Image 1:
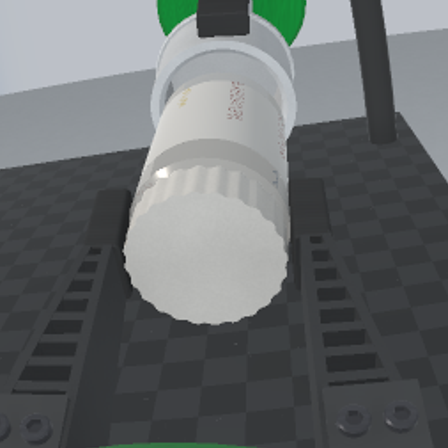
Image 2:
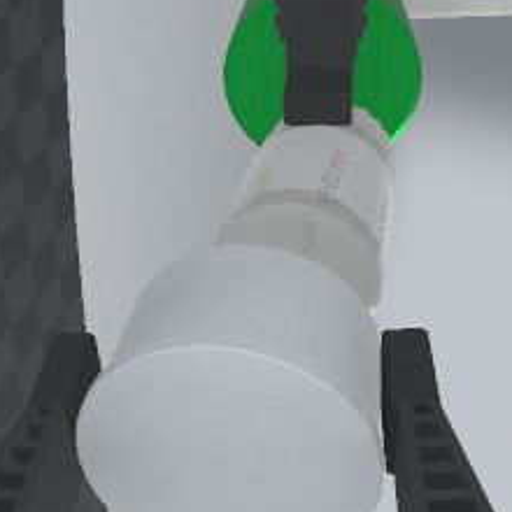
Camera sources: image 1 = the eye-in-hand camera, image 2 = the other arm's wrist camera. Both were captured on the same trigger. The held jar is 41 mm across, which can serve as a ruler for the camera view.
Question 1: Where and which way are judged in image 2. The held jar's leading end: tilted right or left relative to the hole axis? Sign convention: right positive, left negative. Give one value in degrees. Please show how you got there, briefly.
Leading end at [291, 286]
50 mm back along its center line: [320, 192]
If it were straight, that would be at [312, 186]
The difference has a component of 8.7 px right
At about 3.59 px/mm, that's 8.7 / 3.59 = 2.4 mm
Its tail end leans asin(2.4 / 50) = 3° that way, so its leading end points left
Answer: -3
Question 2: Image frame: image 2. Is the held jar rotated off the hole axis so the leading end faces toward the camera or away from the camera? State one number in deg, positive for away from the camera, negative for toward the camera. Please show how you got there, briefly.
Leading end at [291, 286]
50 mm back along its center line: [320, 192]
If it were straight, that would be at [312, 186]
The difference has a component of 3.6 px away from the camera
At about 3.16 px/mm, that's 3.6 / 3.16 = 1.1 mm
Its tail end leans asin(1.1 / 50) = 1° that way, so its leading end points toward the camera
Answer: -1
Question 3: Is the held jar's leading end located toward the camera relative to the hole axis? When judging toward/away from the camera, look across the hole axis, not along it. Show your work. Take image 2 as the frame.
Image 2: leading end at [291, 286], hole at [254, 354]
Image 1: leading end at [222, 128], hole at [223, 109]
Let g be the gap along the axis, d the offset away from image 2's camera, and s the offset to the right in image 2
s ≈ 4.7 mm
In image 2 it looks 17.1 mm out along the axis: 0.64 g - 0.77 d + 0.02 s = 17.1
In image 1 it looks 0.1 mm across the axis (right is positive): -0.94 d - 0.34 s = 0.1
Solving: g = 24.4 mm, d = -1.8 mm
Answer: Yes
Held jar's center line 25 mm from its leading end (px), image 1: [217, 165]
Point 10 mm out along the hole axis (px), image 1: [222, 122]
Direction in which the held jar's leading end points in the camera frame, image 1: [-0.01, -0.48, 0.88]
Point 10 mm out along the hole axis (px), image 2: [261, 325]
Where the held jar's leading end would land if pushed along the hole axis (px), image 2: [277, 352]
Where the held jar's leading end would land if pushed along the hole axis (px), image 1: [224, 97]
